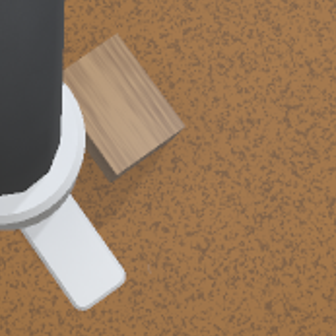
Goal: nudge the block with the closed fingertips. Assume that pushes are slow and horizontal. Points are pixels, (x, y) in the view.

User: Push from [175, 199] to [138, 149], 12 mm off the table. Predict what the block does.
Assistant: It slides along with almost no turn.
